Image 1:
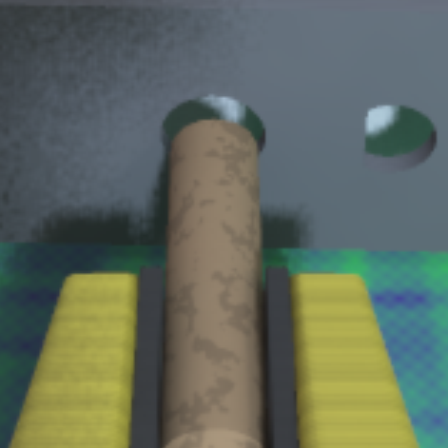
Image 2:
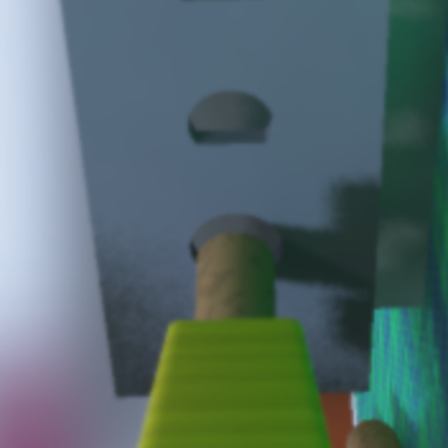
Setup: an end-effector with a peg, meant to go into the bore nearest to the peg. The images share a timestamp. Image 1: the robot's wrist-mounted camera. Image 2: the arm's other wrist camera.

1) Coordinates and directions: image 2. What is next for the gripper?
It's lined up and straight, so guide it straight in.
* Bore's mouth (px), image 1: (213, 135)
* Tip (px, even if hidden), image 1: (214, 143)
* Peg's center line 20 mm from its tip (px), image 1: (214, 278)
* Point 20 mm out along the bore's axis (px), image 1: (207, 268)
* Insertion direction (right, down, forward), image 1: [0.03, -0.57, 0.82]
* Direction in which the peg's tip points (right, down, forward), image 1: [0.00, -0.57, 0.82]
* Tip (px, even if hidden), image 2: (235, 254)
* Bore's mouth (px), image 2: (236, 247)
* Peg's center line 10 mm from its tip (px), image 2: (235, 310)
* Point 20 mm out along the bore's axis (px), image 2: (236, 369)
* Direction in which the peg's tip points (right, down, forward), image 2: [0.00, -0.57, 0.82]
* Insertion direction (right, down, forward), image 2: [0.00, -0.59, 0.81]
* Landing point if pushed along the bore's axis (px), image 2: (235, 246)
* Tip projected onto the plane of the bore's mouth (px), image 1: (214, 135)
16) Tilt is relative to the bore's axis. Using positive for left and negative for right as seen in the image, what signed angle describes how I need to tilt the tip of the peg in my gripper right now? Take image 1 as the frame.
-2°
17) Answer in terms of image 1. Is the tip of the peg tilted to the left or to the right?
The tip is tilted to the left.
